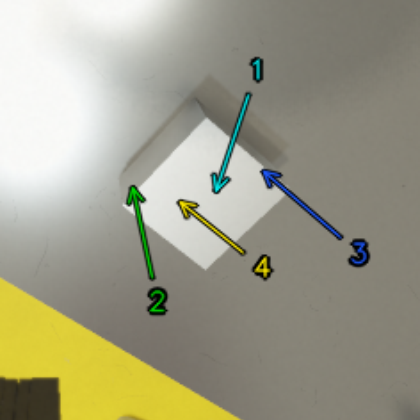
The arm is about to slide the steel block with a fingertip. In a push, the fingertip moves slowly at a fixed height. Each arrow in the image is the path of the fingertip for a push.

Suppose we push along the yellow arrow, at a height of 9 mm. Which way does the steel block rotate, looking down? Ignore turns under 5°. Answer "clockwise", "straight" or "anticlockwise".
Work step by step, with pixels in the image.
The push goes from (242, 252) to (180, 202).
In the image, it goes mostly left.
The center of mass is at (199, 183). Projected to the push's height, it's at (197, 178).
The push's line passes below the center of mass.
Pushing left, below the center of mass, turns it clockwise.
Answer: clockwise
